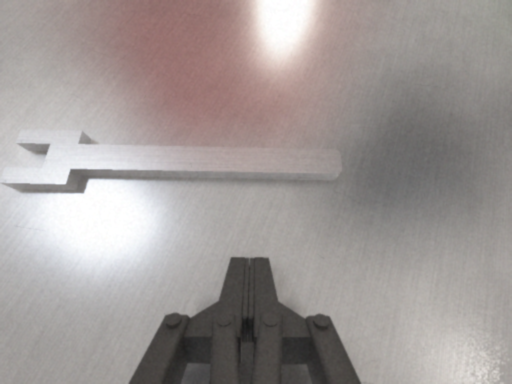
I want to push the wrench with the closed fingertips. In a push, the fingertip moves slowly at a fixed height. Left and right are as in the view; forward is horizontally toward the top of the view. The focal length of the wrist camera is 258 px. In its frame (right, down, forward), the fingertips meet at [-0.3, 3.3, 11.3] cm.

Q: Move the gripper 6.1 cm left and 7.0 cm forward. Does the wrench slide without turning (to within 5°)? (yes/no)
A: yes

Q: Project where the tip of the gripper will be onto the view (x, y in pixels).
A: [136, 131]

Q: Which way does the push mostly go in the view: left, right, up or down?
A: up

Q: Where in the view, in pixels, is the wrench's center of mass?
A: [163, 161]

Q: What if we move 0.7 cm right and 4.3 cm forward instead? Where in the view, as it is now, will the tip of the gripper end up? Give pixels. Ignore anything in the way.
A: [264, 178]

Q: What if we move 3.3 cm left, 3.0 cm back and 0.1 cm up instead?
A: [163, 348]
